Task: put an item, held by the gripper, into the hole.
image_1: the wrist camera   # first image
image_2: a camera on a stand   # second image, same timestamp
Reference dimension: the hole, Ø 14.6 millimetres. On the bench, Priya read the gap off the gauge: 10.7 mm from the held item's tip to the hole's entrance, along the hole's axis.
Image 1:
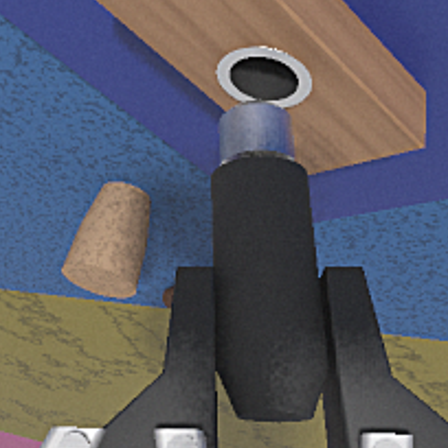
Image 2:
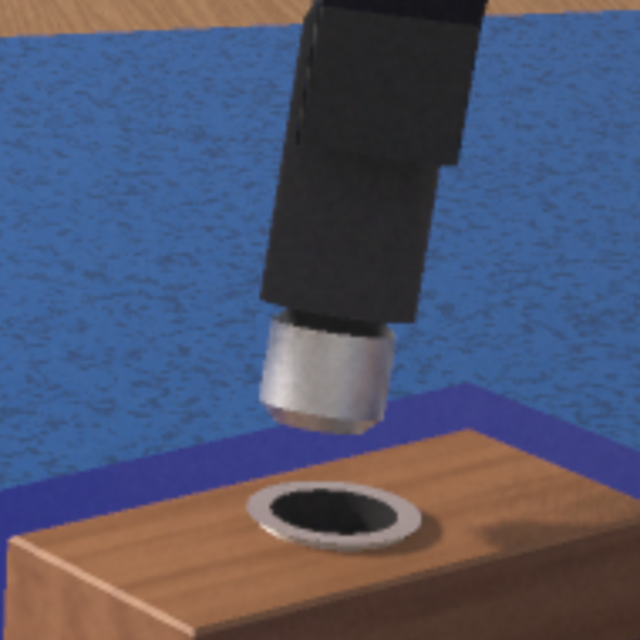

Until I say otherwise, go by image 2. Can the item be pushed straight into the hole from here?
Not yet. Tilt the item's back end 5 degrees left and 13 degrees closer to the camera, pivoting on its tip. Move the item 0.0024 m right. Then slide it straight in.
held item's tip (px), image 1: [254, 112]
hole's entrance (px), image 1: [263, 79]
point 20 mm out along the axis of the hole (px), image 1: [246, 158]
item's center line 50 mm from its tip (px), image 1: [272, 386]
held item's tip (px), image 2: [318, 426]
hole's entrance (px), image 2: [333, 512]
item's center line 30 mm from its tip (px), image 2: [358, 175]
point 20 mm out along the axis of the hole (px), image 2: [344, 353]
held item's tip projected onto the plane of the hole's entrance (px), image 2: [312, 511]
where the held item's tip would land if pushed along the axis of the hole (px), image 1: [263, 71]
